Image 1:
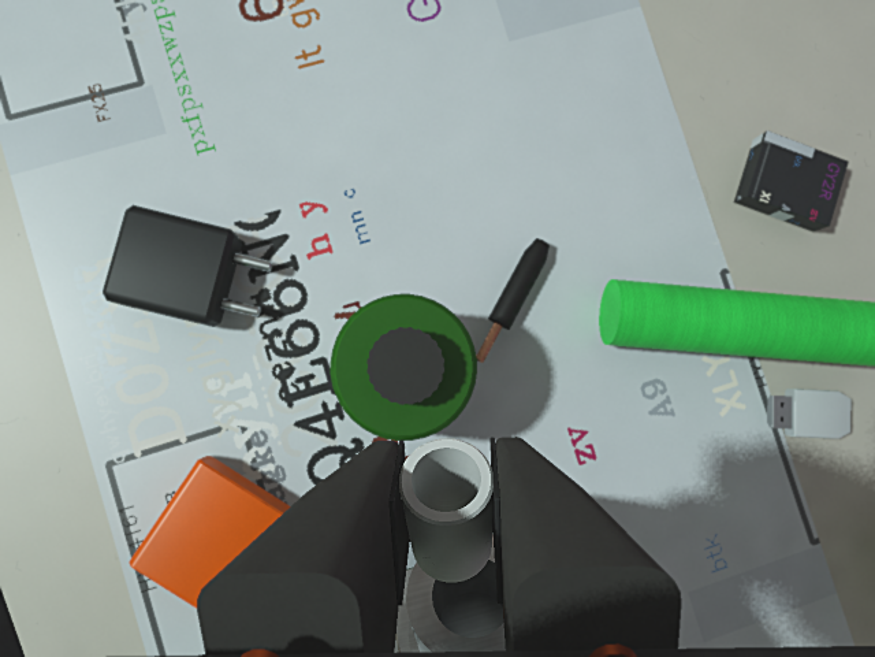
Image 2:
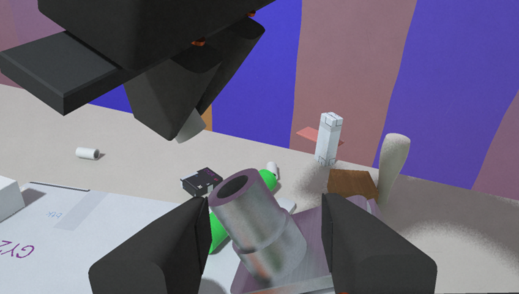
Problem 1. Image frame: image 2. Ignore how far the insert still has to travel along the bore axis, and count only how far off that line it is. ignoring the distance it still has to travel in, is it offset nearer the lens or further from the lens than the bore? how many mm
nearer the lens, 2.1 mm

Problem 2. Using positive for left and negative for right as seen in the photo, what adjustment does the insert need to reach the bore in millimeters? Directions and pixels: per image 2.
-2.0 mm

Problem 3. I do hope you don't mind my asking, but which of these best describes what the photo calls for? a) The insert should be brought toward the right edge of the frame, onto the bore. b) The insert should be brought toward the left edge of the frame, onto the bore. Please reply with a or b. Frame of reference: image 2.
a

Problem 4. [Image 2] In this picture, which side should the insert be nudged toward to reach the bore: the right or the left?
It should be nudged toward the right.
